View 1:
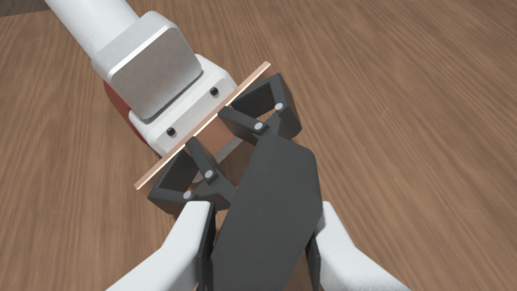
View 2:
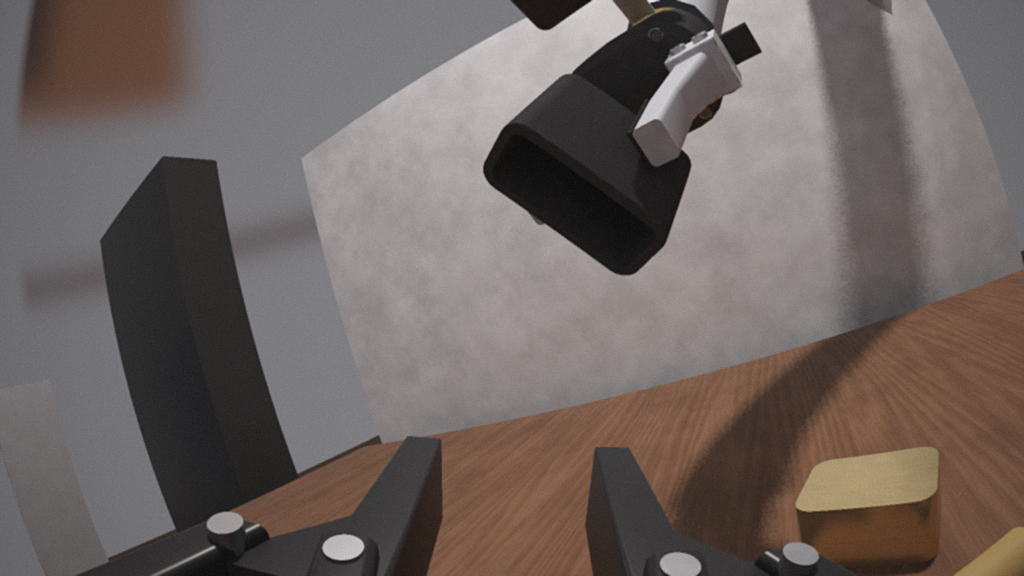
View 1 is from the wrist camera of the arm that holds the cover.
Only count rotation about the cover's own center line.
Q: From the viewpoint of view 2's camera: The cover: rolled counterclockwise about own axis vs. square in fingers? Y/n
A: Yes

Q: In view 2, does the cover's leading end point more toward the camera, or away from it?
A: Toward

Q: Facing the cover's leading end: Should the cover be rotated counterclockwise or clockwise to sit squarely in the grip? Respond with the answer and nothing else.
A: Clockwise
